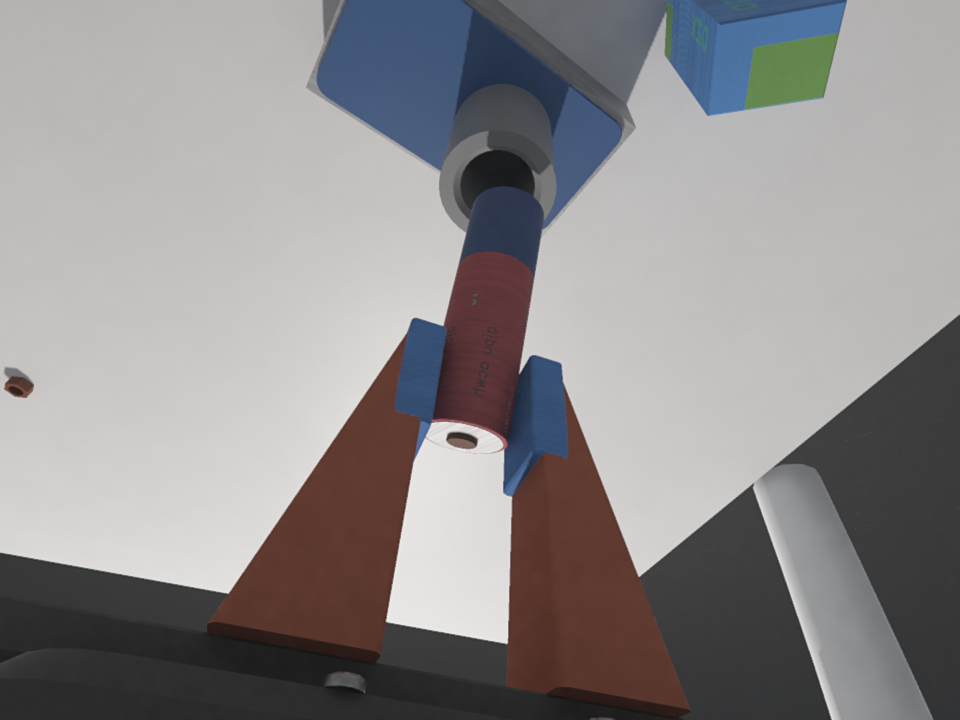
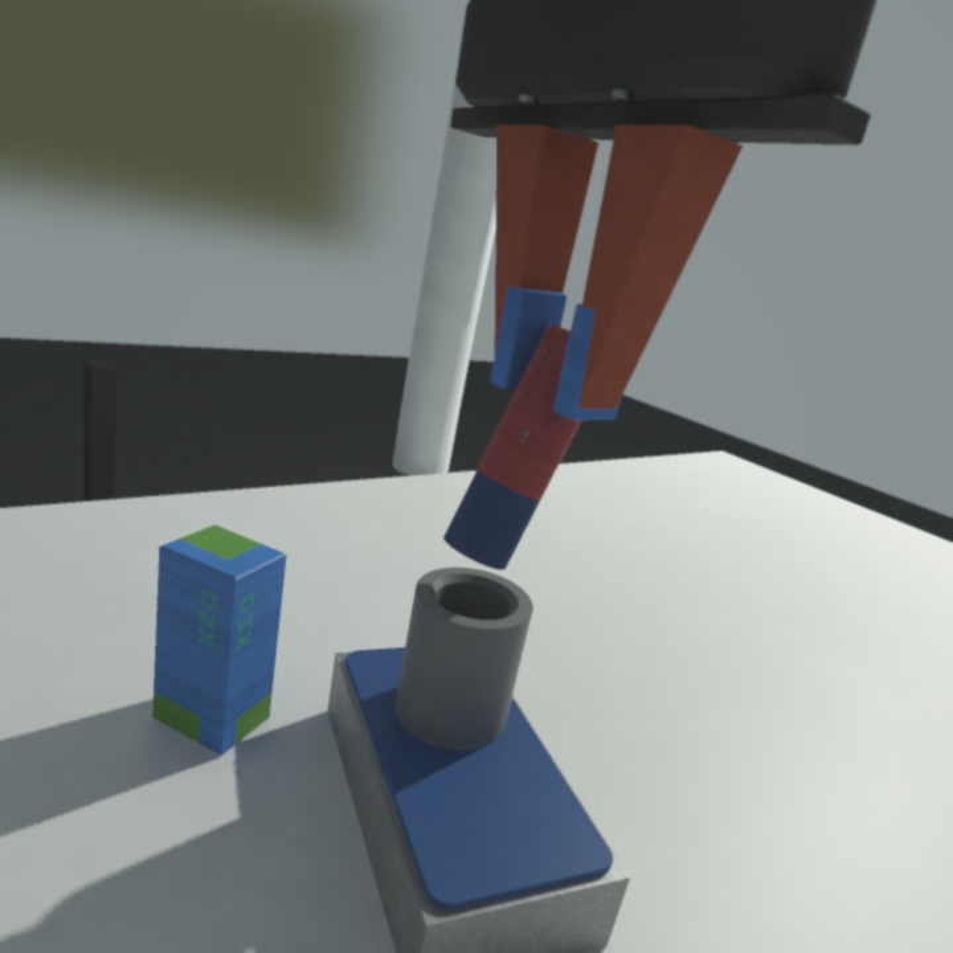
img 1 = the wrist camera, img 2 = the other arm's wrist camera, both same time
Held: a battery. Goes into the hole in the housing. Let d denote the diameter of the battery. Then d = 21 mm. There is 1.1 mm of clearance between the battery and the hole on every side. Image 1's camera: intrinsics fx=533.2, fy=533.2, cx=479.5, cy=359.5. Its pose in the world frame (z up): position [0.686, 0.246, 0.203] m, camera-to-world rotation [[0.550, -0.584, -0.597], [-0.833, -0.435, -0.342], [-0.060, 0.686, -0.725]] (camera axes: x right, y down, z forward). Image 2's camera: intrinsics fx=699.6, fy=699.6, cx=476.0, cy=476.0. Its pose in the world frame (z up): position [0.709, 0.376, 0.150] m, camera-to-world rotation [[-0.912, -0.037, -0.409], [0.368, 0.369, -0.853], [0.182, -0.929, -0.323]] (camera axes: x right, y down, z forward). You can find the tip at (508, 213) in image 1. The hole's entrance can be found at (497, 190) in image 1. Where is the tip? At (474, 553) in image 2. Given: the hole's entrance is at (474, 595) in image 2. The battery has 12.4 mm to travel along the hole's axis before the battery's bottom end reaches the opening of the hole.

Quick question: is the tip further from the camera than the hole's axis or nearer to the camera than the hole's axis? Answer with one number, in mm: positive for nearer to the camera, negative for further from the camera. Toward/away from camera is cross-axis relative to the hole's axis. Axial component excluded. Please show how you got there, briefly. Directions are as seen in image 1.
Image 1: tip at (508, 213), hole at (497, 190)
Image 2: tip at (474, 553), hole at (474, 595)
Let g be the gap along the axis, d the offset away from image 1's camera, and s the offset to the right in image 1
s ≈ 3.7 mm
In image 1 it looks 6.2 mm out along the axis: 0.43 g + 0.9 d - 0.02 s = 6.2
In image 2 it looks 12.2 mm out along the axis: 0.88 g + 0.41 d + 0.24 s = 12.2
Solving: g = 12.4 mm, d = 1.1 mm
Answer: -1.1

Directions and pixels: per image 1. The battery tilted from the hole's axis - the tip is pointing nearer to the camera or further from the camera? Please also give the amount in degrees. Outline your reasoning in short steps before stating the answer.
Tip at (508, 213)
50 mm back along its center line: (477, 362)
If it were straight, that would be at (503, 322)
The difference has a component of 50.2 px further from the camera
At about 3.18 px/mm, that's 50.2 / 3.18 = 15.8 mm
Its back end leans asin(15.8 / 50) = 18° that way, so its tip points nearer to the camera
Answer: nearer, 18°

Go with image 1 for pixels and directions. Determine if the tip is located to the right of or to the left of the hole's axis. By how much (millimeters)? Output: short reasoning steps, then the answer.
Tip at (508, 213), hole at (497, 190)
Gap along the axis ≈ 12.4 mm
Pushed straight in, it lands at (509, 193)
Its miss has a component of 12.2 px to the right
Scale that way ≈ 3.26 px/mm
Offset = 12.2 / 3.26 = 3.7 mm
Answer: right, 3.7 mm
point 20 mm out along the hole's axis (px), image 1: (494, 222)
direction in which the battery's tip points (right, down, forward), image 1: [0.18, -0.87, 0.46]
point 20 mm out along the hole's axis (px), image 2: (487, 536)
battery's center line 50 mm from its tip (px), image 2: (550, 403)
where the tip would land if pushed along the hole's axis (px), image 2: (466, 589)
